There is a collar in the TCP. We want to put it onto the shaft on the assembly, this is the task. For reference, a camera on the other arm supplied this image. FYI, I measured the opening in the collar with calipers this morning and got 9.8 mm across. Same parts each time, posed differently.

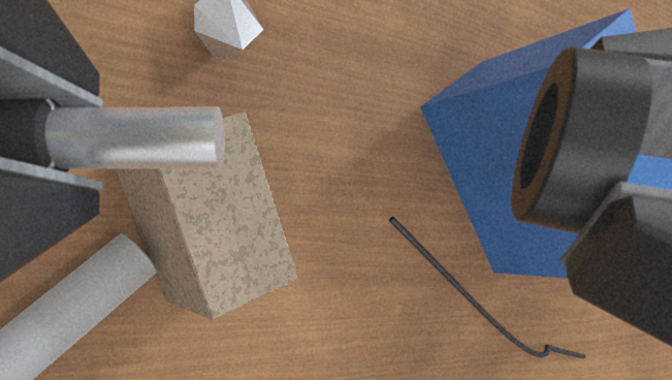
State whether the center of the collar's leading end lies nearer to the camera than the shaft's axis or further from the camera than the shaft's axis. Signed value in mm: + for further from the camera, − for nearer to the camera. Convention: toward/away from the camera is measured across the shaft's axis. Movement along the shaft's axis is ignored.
-6.3

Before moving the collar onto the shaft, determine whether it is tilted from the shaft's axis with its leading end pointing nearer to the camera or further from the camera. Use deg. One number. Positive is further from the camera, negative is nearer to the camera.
12

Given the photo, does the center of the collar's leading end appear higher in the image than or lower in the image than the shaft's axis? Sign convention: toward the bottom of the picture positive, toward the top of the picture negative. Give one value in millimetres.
0.1
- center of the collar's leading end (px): (537, 137)
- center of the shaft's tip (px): (219, 137)
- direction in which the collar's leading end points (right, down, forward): [-0.96, -0.23, 0.19]
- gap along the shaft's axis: 30.8 mm

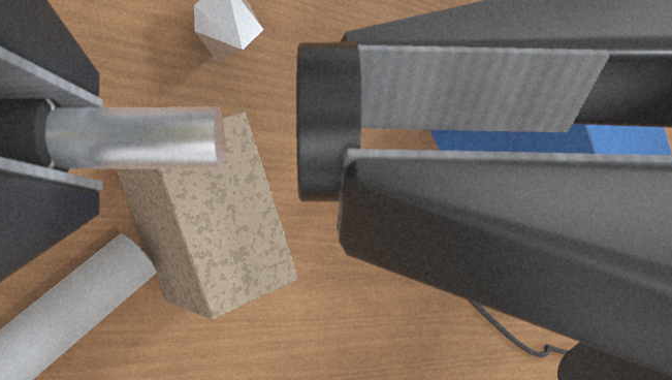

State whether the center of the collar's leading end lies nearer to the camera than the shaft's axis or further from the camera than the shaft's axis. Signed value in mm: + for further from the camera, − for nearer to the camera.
-0.9

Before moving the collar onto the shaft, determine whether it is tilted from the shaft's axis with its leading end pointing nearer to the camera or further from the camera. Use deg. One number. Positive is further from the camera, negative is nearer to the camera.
0

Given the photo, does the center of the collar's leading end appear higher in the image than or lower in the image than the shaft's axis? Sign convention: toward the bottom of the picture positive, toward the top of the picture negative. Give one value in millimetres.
-1.3
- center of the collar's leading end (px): (298, 125)
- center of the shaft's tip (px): (219, 137)
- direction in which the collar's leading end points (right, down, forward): [-1.00, 0.00, 0.03]
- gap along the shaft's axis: 8.5 mm

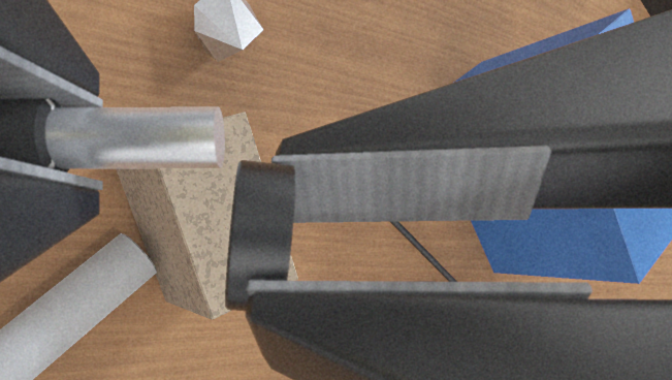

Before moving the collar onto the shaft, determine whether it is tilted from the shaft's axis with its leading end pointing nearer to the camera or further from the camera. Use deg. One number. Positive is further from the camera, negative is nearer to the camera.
-6

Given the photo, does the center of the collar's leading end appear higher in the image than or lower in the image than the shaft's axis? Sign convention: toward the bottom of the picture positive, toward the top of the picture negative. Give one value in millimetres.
10.3
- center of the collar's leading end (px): (232, 234)
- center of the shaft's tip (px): (219, 137)
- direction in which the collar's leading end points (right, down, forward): [-0.99, -0.09, -0.10]
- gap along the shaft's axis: 1.3 mm

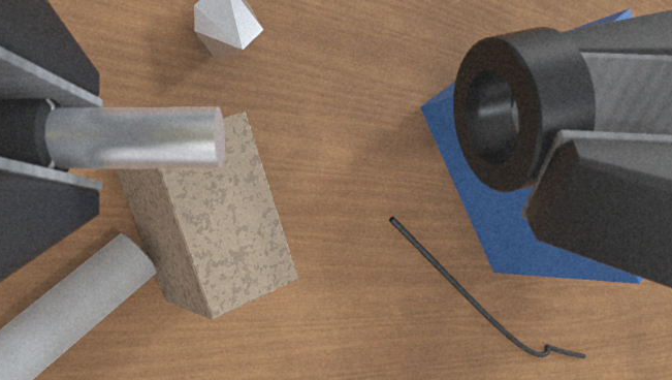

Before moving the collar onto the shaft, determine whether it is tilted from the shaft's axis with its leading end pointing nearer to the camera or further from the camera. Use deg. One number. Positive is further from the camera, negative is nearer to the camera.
-13

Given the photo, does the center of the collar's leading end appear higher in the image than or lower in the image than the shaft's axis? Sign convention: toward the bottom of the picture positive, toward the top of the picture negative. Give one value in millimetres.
-1.8
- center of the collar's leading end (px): (489, 118)
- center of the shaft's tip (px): (219, 137)
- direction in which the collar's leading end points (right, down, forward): [-0.96, 0.24, -0.14]
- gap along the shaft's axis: 28.4 mm

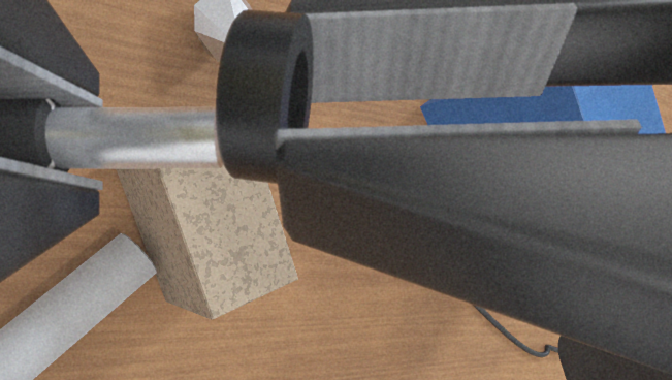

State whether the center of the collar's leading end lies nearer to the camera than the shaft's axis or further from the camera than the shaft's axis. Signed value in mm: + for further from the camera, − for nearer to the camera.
-2.8

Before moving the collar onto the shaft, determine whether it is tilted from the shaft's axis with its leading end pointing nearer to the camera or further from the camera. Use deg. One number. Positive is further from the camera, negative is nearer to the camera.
9

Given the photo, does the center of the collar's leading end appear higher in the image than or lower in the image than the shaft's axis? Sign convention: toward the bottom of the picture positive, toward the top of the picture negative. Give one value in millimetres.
-4.0
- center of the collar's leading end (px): (241, 97)
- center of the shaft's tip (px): (219, 137)
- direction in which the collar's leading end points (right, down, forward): [-0.98, -0.15, 0.14]
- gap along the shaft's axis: 2.9 mm

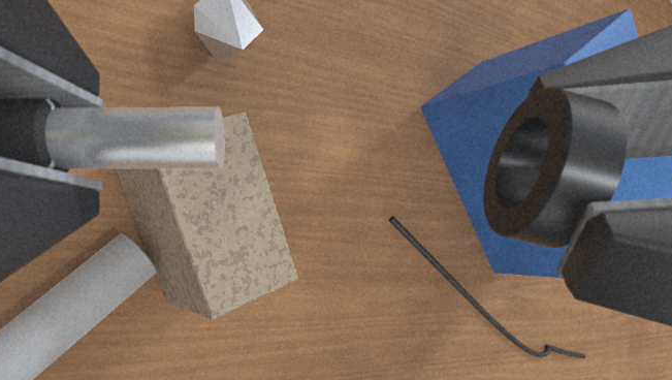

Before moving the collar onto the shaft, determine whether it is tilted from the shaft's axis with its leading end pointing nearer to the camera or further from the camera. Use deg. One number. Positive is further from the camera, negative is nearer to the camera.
-4

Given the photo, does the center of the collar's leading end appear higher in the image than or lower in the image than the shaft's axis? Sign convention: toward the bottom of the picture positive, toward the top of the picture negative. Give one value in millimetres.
2.7
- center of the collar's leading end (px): (519, 162)
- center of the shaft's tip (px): (219, 137)
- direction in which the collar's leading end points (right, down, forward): [-0.97, -0.22, -0.09]
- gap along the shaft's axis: 31.8 mm

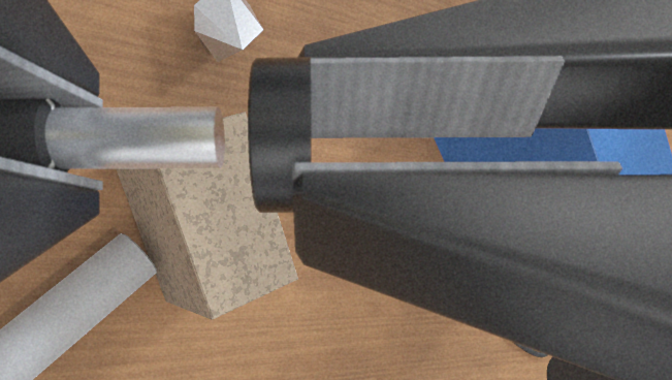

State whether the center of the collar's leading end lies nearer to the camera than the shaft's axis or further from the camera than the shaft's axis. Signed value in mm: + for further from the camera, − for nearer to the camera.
0.0

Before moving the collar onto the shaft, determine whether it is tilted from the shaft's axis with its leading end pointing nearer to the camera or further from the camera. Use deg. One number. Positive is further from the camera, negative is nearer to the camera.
0

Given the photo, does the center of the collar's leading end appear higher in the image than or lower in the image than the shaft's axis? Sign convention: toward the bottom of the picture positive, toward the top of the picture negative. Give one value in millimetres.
0.0
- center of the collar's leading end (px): (256, 137)
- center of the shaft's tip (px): (219, 137)
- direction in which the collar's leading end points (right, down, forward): [-1.00, 0.00, 0.03]
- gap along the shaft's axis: 4.0 mm

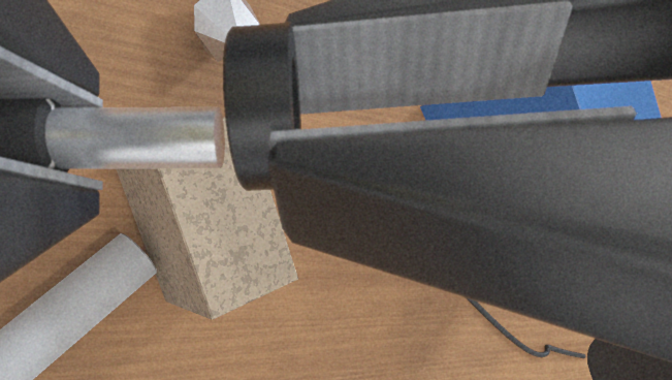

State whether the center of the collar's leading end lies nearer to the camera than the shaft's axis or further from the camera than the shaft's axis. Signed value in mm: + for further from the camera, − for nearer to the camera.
-2.1

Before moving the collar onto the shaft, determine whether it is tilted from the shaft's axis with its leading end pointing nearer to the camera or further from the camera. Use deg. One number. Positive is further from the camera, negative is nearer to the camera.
2

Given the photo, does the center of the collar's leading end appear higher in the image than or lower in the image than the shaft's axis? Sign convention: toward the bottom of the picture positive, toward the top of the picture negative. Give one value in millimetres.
-2.6
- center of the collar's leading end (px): (239, 112)
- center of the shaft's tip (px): (219, 137)
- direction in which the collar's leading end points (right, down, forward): [-1.00, 0.04, 0.07]
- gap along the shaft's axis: 2.5 mm
